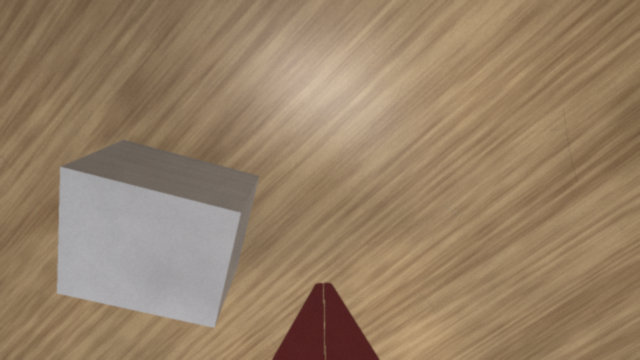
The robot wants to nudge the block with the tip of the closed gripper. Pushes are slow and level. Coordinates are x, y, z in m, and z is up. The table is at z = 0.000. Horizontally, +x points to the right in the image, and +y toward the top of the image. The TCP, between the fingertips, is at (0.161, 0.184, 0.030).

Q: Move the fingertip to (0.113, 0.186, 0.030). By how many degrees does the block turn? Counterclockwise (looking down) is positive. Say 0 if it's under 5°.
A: -13

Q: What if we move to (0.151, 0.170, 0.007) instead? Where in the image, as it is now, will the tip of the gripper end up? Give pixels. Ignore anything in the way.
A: (299, 279)
